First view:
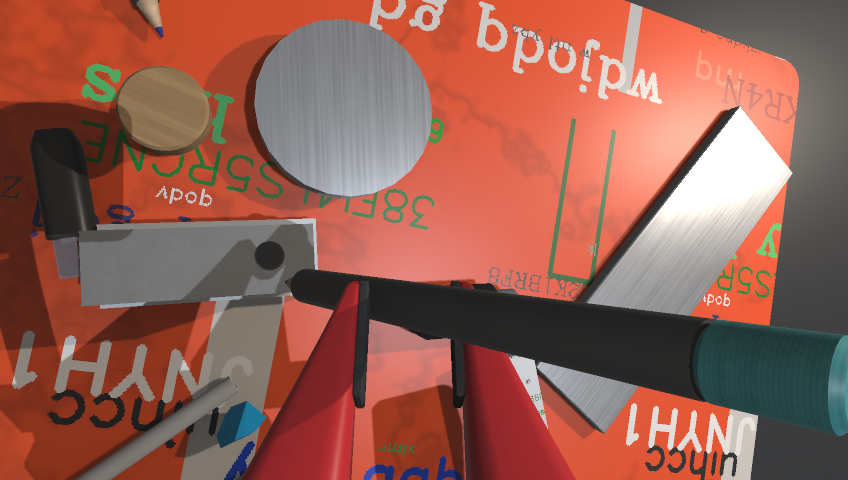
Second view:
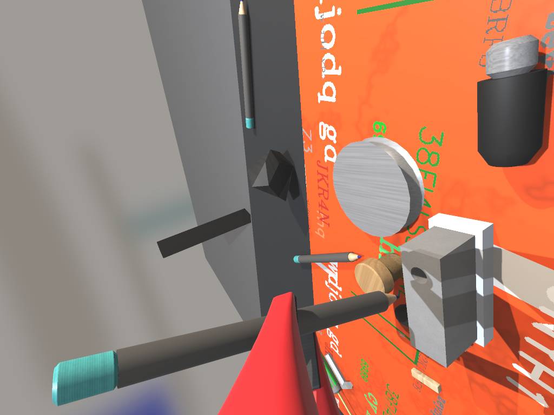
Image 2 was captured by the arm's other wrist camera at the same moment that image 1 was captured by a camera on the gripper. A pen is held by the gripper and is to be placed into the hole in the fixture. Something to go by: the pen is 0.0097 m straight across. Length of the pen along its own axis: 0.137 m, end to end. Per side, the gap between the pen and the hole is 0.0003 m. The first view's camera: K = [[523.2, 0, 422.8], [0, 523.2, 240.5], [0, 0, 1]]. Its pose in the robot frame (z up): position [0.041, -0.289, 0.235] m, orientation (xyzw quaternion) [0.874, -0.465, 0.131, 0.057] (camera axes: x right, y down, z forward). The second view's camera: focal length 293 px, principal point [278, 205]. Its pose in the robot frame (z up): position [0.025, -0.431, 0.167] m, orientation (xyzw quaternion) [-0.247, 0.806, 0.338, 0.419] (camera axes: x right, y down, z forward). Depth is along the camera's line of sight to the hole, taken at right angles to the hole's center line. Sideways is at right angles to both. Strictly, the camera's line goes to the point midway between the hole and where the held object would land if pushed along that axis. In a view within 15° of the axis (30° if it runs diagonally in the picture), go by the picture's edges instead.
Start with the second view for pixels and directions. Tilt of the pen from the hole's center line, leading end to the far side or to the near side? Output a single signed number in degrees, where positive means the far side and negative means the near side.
18
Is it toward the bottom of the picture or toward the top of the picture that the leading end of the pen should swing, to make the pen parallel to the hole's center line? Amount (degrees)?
12° up
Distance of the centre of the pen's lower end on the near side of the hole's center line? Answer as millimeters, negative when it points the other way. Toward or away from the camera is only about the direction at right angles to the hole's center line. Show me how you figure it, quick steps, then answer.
Leading end at [398, 296], hole at [418, 275]
Gap along the axis ≈ 26.5 mm
Pushed straight in, it lands at [431, 273]
Its miss has a component of 11.1 px to the near side
Scale that way ≈ 1.24 px/mm
Offset = 11.1 / 1.24 = 9.0 mm
Answer: 9.0
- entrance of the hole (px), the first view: [269, 255]
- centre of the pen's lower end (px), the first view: [286, 282]
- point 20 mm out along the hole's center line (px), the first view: [269, 256]
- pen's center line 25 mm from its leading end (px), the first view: [324, 288]
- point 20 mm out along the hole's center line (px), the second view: [394, 291]
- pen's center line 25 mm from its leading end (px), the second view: [364, 305]
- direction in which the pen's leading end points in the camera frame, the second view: [0.84, 0.01, 0.54]
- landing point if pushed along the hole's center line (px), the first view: [284, 277]
